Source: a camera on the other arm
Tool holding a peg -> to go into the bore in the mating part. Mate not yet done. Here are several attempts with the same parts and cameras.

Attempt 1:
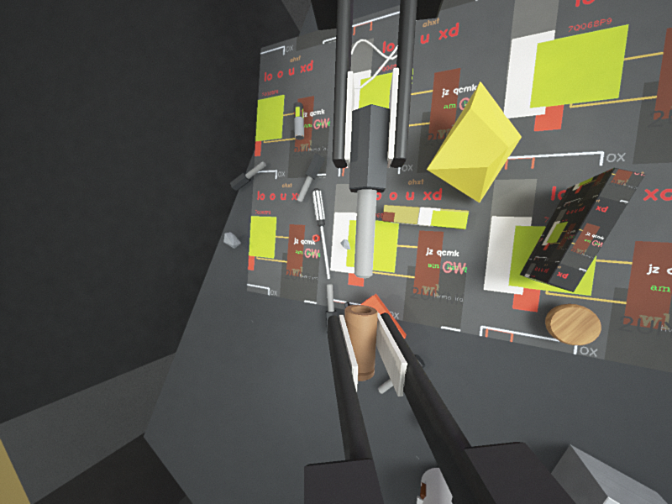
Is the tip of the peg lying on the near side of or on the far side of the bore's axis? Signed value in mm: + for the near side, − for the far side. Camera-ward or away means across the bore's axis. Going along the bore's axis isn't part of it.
0
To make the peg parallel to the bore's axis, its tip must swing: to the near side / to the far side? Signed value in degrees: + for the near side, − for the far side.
0
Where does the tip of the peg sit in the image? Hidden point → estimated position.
(362, 276)
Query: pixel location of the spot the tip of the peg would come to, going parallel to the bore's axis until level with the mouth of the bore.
(361, 309)
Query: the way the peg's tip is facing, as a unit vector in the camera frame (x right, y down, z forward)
[-0.03, 0.99, 0.11]
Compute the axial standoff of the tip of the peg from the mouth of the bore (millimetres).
16

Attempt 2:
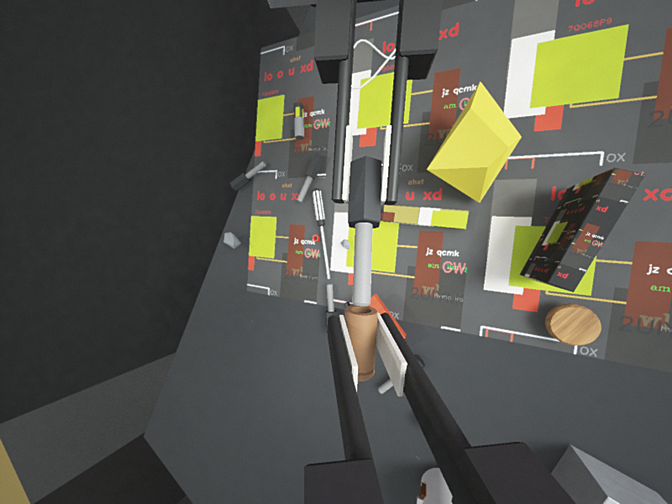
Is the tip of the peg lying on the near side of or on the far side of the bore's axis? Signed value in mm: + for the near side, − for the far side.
2
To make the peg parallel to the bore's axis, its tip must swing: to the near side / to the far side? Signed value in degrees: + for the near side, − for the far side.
-17
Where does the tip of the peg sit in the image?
(361, 305)
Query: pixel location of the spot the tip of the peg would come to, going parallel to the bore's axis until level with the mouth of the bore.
(360, 310)
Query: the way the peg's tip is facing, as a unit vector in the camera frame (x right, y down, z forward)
[-0.06, 0.98, -0.18]
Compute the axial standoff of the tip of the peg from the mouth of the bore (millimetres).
2

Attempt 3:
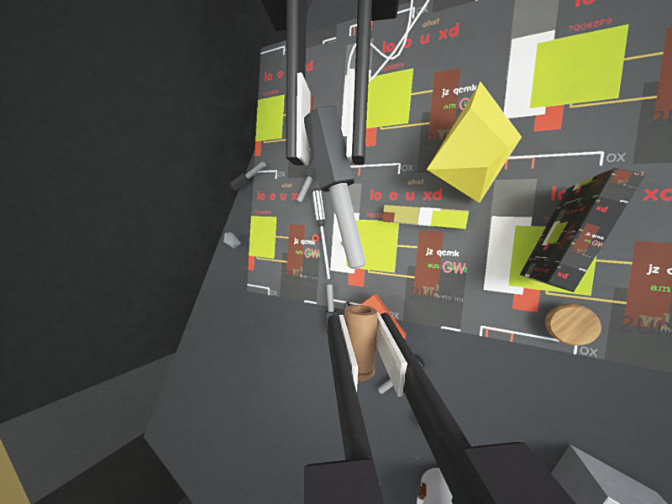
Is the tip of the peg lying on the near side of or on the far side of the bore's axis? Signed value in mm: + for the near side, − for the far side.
-2
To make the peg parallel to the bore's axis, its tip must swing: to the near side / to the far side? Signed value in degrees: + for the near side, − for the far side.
-1
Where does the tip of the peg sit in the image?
(357, 267)
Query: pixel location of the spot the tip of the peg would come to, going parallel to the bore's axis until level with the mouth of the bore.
(355, 308)
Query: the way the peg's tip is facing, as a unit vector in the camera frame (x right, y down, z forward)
[0.24, 0.97, 0.05]
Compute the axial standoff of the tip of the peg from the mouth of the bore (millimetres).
20

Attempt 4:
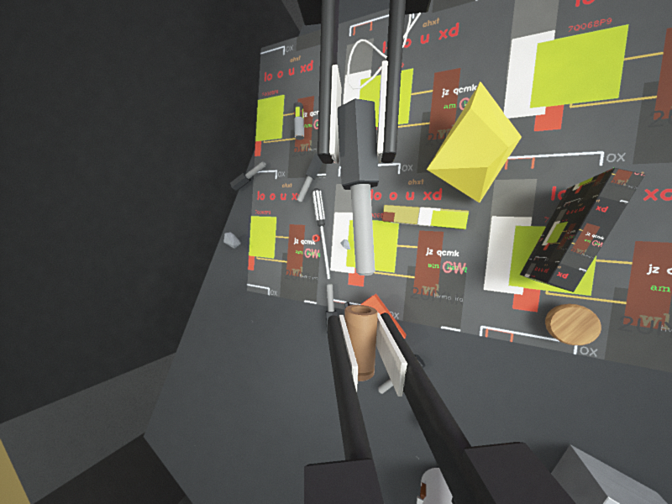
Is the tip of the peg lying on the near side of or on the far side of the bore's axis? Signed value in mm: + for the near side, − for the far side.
4
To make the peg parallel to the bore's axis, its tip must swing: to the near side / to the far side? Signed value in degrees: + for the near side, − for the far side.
-2
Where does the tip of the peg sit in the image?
(365, 274)
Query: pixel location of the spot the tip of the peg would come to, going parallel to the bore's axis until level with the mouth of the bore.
(363, 312)
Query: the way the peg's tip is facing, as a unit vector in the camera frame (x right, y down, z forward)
[0.07, 1.00, 0.07]
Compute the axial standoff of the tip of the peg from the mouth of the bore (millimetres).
18

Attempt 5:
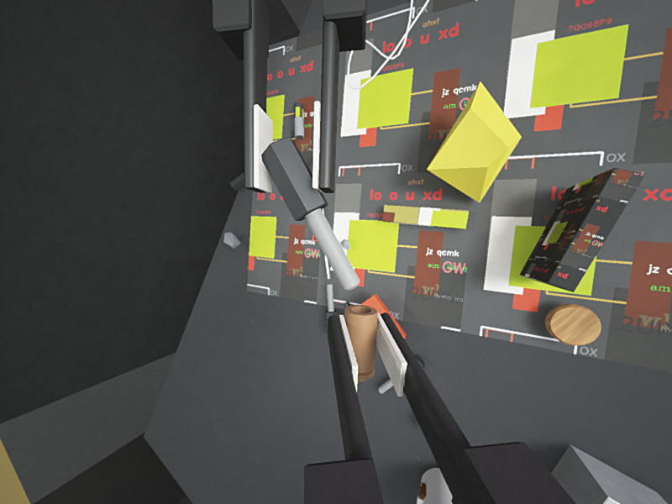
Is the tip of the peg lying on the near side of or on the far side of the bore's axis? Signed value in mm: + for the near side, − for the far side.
1
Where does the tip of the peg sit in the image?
(353, 287)
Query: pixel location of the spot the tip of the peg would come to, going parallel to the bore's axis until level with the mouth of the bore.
(352, 309)
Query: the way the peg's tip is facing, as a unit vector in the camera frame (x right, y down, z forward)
[0.48, 0.87, 0.06]
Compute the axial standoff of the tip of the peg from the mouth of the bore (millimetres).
11

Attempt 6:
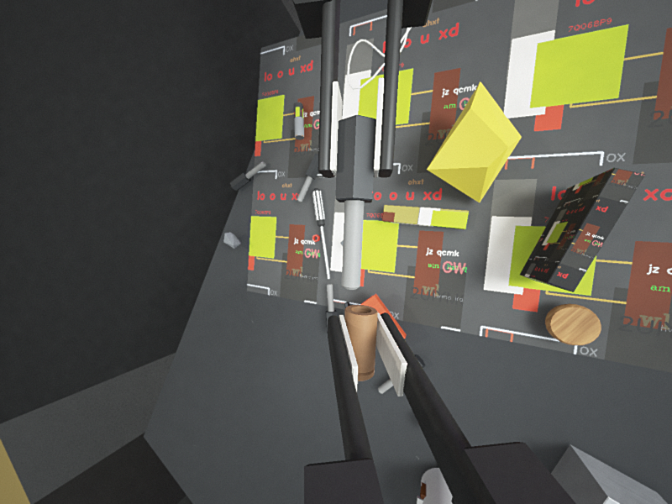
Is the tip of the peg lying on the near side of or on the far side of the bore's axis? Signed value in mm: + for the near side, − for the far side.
3
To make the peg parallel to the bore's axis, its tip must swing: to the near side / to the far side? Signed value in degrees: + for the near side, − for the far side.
0
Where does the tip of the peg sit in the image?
(350, 288)
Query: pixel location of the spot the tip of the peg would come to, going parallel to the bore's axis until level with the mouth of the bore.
(349, 310)
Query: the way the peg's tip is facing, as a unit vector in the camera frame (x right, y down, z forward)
[-0.03, 0.99, 0.11]
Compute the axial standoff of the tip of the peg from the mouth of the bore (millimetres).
11

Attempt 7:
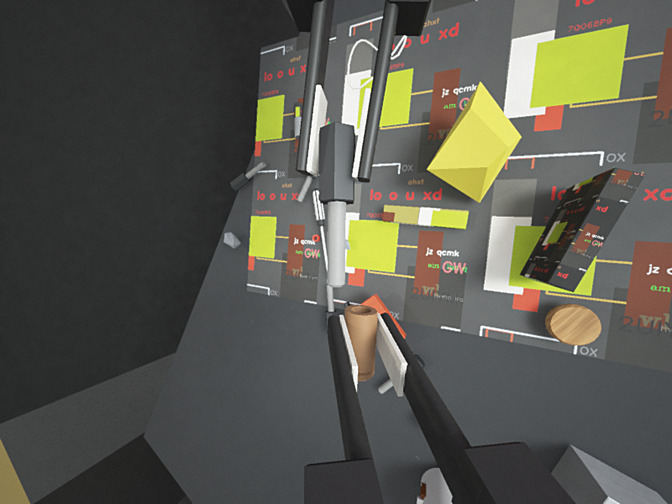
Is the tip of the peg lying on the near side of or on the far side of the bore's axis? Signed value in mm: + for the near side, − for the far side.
0
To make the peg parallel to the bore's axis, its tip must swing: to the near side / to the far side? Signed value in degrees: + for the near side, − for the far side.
-3
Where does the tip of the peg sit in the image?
(335, 286)
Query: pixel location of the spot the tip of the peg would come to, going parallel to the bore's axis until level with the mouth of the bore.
(335, 307)
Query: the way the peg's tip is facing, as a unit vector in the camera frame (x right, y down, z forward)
[-0.01, 1.00, 0.07]
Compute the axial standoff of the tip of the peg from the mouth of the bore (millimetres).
11
